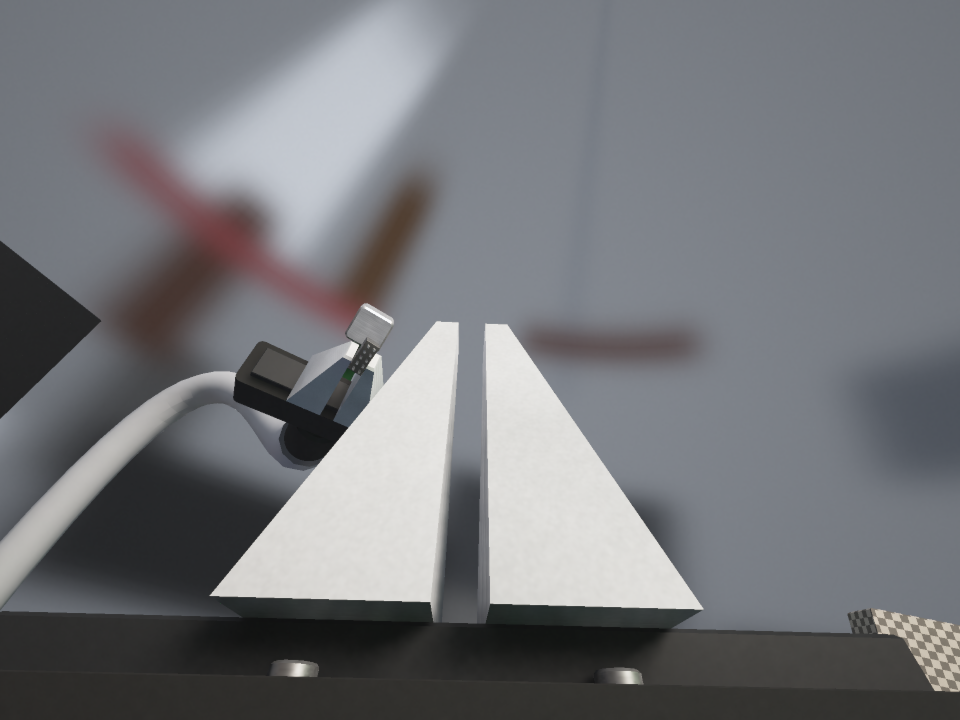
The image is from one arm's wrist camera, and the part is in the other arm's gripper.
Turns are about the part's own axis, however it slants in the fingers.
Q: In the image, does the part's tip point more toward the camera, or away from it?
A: toward
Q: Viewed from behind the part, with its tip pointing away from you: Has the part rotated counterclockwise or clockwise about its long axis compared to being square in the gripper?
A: counterclockwise
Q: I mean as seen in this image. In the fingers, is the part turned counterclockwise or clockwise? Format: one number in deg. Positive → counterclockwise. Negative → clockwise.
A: -6
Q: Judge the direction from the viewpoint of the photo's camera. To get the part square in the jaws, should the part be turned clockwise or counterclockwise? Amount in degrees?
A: 6 degrees counterclockwise
